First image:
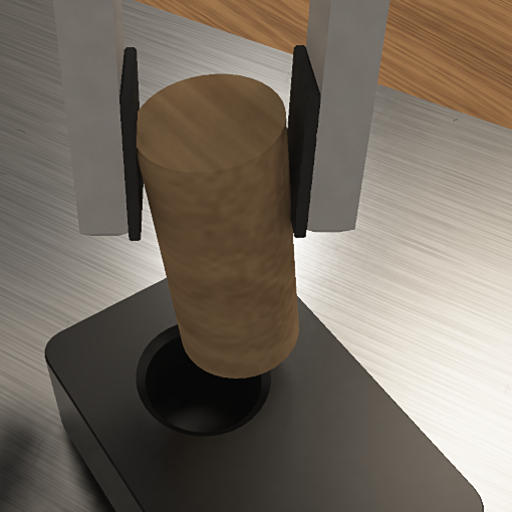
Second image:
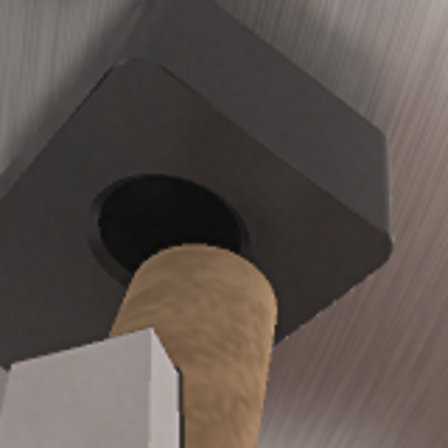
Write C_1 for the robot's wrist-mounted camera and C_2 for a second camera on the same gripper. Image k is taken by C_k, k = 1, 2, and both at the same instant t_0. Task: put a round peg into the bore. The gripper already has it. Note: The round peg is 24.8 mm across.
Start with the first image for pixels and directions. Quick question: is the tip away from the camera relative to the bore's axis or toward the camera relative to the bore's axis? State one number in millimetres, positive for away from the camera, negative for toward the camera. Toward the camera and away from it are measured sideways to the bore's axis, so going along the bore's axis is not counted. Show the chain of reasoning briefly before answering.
The first image: tip at [239, 329], bore at [203, 375]
The second image: tip at [201, 307], bore at [166, 241]
Let g be the gap along the axis, d the offset away from the first image's camera, and s the offset to the right in the first image
s ≈ 7.2 mm
In the first image it looks 9.8 mm out along the axis: 0.52 g + 0.85 d - 0.03 s = 9.8
In the second image it looks 8.8 mm out along the axis: 0.67 g - 0.37 d + 0.64 s = 8.8
Solving: g = 9.5 mm, d = 5.9 mm
Answer: 5.9
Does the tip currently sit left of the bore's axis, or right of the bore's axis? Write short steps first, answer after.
Tip at [239, 329], bore at [203, 375]
Gap along the axis ≈ 9.5 mm
Pushed straight in, it lands at [237, 353]
Its miss has a component of 33.1 px right
Scale that way ≈ 4.61 px/mm
Offset = 33.1 / 4.61 = 7.2 mm
Answer: right
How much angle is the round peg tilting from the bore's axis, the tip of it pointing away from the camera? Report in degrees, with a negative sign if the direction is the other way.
-2
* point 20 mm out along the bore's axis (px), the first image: [204, 321]
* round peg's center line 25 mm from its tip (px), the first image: [227, 247]
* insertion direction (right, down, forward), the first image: [0.00, 0.62, 0.78]
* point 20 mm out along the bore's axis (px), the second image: [141, 324]
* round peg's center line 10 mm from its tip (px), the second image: [191, 344]
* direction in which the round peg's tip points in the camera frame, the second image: [0.19, -0.30, 0.93]
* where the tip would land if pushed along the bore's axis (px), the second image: [210, 269]
